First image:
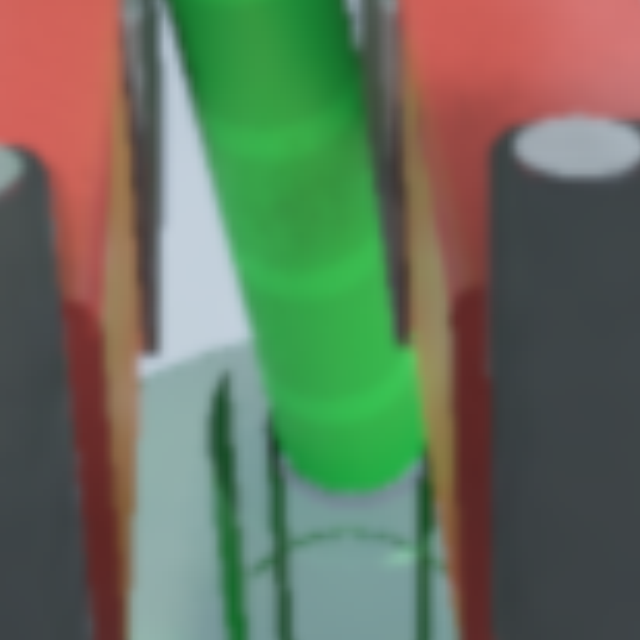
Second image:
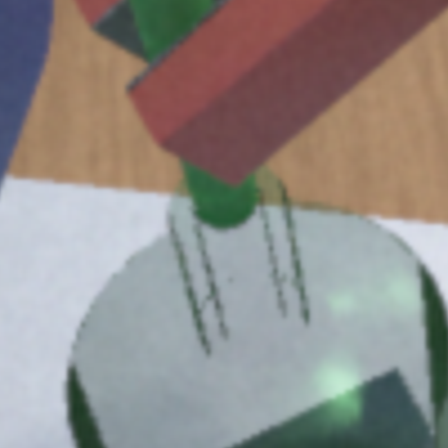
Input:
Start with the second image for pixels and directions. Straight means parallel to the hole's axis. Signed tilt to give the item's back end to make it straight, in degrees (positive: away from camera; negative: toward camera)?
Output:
+7°
